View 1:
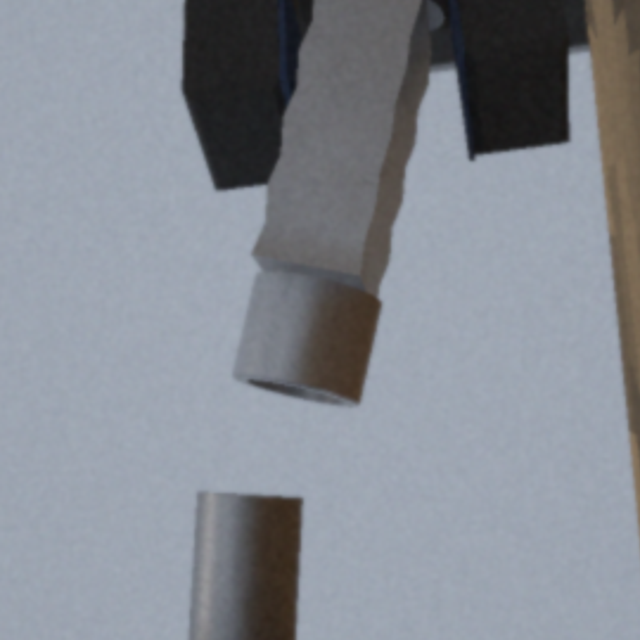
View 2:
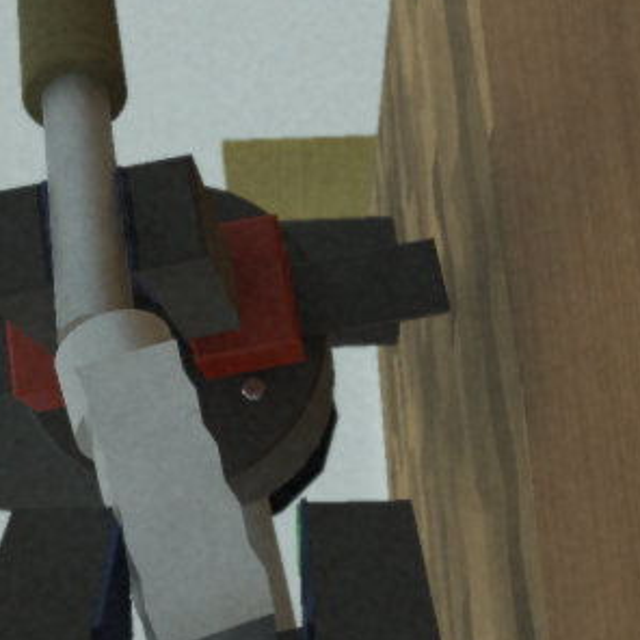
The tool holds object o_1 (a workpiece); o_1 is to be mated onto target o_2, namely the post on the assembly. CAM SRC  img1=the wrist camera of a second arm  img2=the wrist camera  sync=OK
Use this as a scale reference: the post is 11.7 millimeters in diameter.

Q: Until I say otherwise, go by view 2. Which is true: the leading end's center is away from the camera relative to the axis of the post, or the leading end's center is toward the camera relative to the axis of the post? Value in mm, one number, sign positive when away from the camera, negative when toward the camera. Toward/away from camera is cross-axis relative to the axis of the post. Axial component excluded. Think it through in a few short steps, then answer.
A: View 2: leading end at (113, 350), post at (97, 337)
View 1: leading end at (295, 392), post at (250, 494)
Let g be the gap along the axis, d the offset away from view 2's camera, and s the offset to the right in view 2
s ≈ 2.0 mm
In view 2 it looks 1.9 mm out along the axis: 0.79 g + 0.62 d = 1.9
In view 1 it looks 12.5 mm out along the axis: 1.0 g - 0.01 d = 12.5
Solving: g = 12.4 mm, d = -12.7 mm
Final answer: -12.7
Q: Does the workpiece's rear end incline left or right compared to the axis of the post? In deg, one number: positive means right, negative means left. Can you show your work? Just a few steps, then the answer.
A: Leading end at (113, 350)
30 mm back along its center line: (174, 535)
If it were straight, that would be at (134, 553)
The difference has a component of 41.8 px right
At about 8.61 px/mm, that's 41.8 / 8.61 = 4.9 mm
Its rear end leans asin(4.9 / 30) = 9° that way, so its leading end points left
Final answer: 9
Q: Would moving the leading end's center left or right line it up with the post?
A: Left
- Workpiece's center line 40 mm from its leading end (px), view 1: (366, 81)
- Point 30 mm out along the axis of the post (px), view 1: (264, 227)
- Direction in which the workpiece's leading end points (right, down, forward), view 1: [-0.22, 0.96, -0.15]
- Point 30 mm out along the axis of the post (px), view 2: (114, 517)
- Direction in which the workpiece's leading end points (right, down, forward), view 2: [-0.34, -0.63, 0.70]
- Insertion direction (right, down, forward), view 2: [-0.18, -0.70, 0.69]
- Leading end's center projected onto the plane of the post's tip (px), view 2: (106, 281)
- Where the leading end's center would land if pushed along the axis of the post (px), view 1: (290, 495)
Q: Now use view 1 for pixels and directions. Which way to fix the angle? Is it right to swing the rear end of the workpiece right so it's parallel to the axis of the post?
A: No
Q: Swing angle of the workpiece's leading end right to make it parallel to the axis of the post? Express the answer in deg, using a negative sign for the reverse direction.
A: 10
